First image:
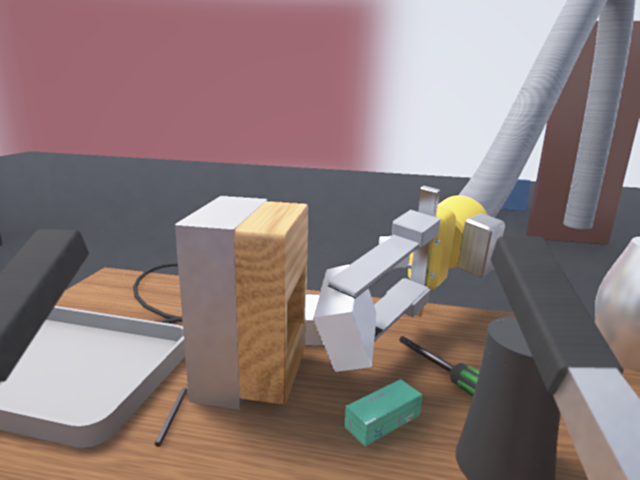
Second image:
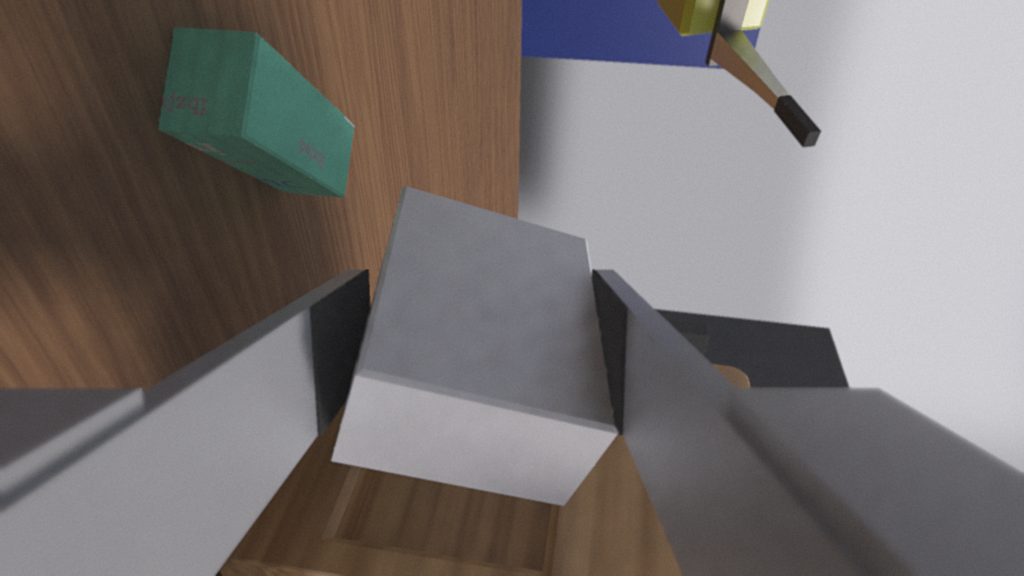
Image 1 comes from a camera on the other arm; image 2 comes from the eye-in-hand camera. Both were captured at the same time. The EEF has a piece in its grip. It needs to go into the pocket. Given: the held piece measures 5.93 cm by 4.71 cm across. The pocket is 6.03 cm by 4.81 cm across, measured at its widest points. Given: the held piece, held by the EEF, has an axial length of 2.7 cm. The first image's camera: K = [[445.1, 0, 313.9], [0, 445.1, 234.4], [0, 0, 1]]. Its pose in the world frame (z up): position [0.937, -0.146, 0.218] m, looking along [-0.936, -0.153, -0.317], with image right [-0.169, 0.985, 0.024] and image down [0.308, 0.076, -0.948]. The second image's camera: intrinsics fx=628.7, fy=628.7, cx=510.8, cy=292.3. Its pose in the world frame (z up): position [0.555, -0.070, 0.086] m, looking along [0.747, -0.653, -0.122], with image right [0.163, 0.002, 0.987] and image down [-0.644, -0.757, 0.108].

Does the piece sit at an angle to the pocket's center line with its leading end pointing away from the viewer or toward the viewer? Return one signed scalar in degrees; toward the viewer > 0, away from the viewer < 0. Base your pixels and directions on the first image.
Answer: -13
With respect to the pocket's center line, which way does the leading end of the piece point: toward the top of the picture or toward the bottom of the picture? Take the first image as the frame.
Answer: Down
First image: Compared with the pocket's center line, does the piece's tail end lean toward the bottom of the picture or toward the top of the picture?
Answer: Up
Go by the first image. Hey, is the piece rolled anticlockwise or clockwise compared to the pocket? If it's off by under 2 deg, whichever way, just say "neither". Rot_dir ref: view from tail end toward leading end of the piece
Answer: Anticlockwise
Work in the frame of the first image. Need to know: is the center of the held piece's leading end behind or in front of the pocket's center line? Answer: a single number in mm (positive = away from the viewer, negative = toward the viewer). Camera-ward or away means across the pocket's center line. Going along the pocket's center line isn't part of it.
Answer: -0.1
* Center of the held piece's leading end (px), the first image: (329, 318)
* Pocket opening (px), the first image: (296, 314)
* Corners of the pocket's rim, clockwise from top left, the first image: (305, 268), (304, 323), (287, 366), (287, 303)
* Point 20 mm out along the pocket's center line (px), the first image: (323, 317)
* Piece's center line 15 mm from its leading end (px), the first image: (349, 314)
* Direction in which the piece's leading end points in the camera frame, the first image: [-0.93, 0.22, 0.30]
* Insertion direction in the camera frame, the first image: [-0.99, -0.08, 0.15]
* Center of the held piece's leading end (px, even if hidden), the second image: (460, 374)
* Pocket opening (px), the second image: (465, 438)
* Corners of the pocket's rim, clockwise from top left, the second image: (408, 345), (569, 364), (543, 567), (332, 532)
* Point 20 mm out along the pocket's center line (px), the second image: (461, 387)
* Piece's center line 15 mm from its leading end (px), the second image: (479, 330)
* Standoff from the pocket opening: 24.7 mm
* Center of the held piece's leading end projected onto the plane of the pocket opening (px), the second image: (465, 438)
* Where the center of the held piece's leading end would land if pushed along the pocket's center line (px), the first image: (296, 314)
